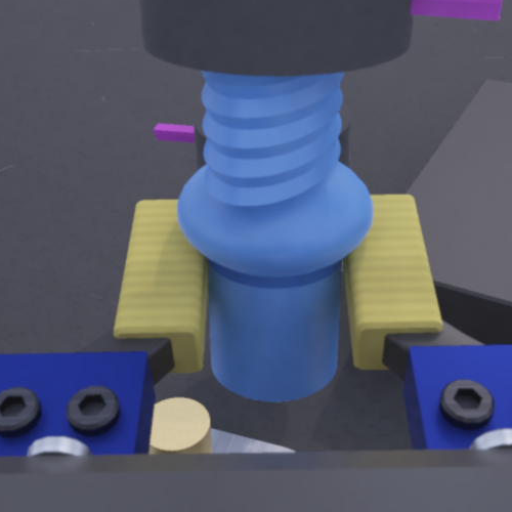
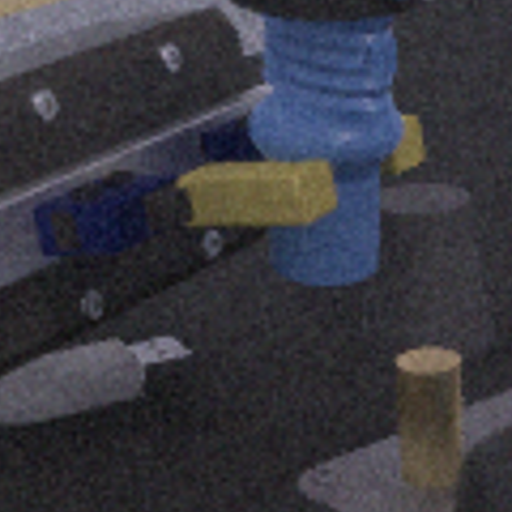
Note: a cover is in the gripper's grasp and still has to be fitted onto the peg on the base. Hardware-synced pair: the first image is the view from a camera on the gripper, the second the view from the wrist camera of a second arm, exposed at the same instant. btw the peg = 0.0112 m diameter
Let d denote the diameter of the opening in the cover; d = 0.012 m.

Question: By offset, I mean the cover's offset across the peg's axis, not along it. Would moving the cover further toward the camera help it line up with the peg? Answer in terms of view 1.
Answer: No

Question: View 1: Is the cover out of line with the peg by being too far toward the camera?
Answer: Yes

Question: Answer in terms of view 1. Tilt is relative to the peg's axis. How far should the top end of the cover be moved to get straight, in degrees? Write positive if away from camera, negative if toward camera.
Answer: -6°

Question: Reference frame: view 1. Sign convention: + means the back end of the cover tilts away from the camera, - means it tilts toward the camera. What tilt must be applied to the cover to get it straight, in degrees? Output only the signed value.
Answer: -6

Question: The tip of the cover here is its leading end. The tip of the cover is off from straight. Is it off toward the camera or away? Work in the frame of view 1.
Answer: toward

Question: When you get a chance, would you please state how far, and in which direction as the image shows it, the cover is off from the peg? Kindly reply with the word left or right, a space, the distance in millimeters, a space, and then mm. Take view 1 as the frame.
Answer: right 15.2 mm

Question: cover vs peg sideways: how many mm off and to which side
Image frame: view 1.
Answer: 15.2 mm, right

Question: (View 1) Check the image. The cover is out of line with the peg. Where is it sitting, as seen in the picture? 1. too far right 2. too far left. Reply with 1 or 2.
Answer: 1

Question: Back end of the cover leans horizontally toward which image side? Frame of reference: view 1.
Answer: Right

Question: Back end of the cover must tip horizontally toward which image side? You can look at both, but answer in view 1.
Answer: Left
